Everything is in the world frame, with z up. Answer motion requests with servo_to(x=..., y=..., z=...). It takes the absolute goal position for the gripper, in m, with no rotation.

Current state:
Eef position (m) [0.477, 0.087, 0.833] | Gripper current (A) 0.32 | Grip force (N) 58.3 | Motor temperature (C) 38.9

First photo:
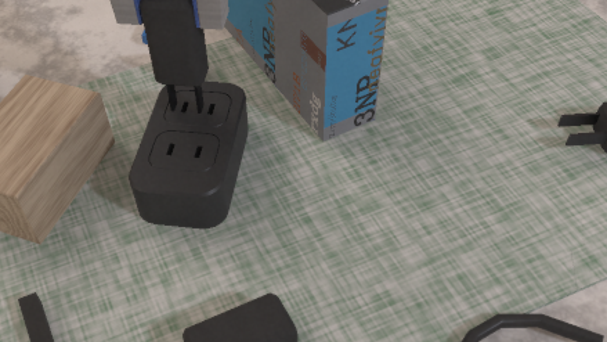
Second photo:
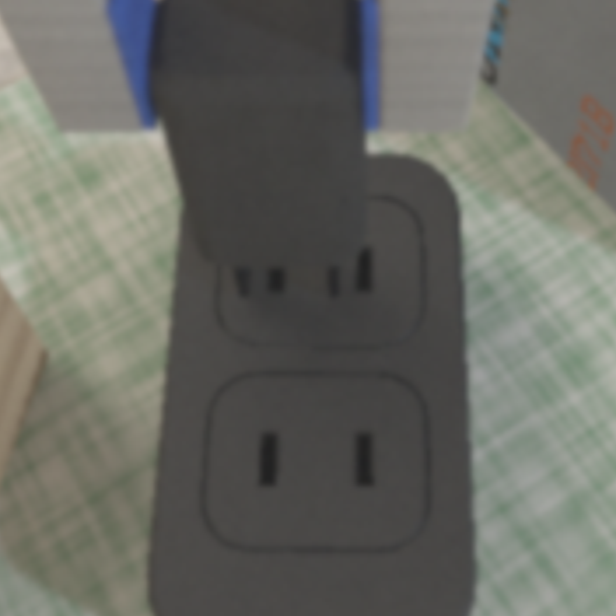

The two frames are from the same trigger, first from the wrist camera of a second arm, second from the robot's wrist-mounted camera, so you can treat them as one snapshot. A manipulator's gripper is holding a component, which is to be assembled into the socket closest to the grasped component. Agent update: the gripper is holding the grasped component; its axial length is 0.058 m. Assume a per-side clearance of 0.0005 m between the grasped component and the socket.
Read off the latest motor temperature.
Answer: 38.9 C

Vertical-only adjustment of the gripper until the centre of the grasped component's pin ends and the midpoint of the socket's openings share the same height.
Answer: servo_to(x=0.477, y=0.087, z=0.832)
